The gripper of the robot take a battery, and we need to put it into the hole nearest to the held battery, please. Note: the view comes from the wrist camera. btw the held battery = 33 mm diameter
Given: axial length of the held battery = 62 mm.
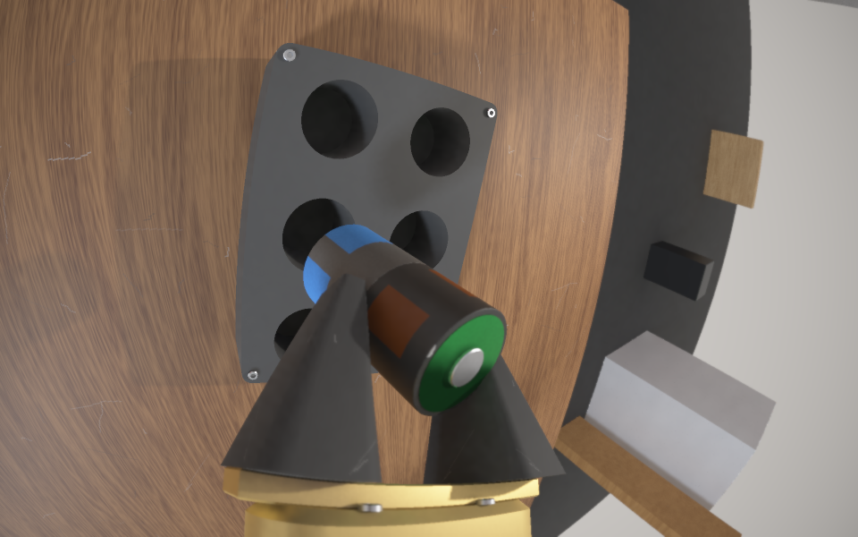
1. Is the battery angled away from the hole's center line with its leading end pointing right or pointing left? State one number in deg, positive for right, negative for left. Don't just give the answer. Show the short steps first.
Leading end at x=344, y=267
50 mm back along its center line: x=436, y=343
If it were straight, that would be at x=410, y=335
The difference has a component of 29.0 px right
At about 3.52 px/mm, that's 29.0 / 3.52 = 8.2 mm
Its back end leans asin(8.2 / 50) = 9° that way, so its leading end points left
Answer: -9

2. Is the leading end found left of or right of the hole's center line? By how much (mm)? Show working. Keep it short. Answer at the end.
Leading end at x=344, y=267, hole at x=320, y=236
Gap along the axis ≈ 34.8 mm
Pushed straight in, it lands at x=319, y=241
Its miss has a component of 0.7 px left
Scale that way ≈ 2.2 px/mm
Offset = 0.7 / 2.2 = 0.3 mm
Answer: left, 0.3 mm

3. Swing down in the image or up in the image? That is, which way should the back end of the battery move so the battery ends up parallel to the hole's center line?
up

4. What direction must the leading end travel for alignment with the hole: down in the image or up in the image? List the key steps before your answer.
Leading end at x=344, y=267, hole at x=320, y=236
Gap along the axis ≈ 34.8 mm
Pushed straight in, it lands at x=319, y=241
Its miss has a component of 4.2 px down in the image
Scale that way ≈ 2.17 px/mm
Offset = 4.2 / 2.17 = 1.9 mm
Answer: up
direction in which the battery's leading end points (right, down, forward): [-0.64, -0.41, 0.65]
